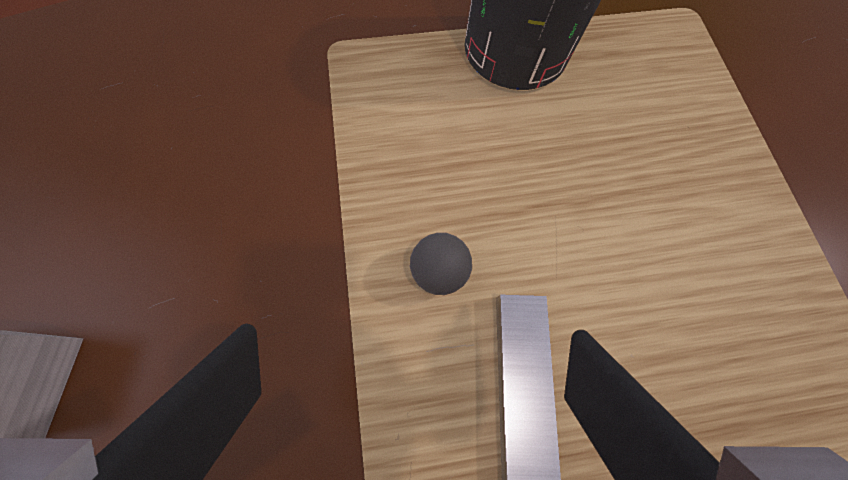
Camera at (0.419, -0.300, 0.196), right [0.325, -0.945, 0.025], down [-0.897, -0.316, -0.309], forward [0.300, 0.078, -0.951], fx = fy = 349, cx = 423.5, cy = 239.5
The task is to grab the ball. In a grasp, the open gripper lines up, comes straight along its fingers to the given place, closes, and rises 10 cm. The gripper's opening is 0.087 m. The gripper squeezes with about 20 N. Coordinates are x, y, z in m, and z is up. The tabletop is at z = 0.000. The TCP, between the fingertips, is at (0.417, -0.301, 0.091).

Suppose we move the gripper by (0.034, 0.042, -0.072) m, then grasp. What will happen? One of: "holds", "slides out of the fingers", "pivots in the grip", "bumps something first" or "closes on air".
bumps something first
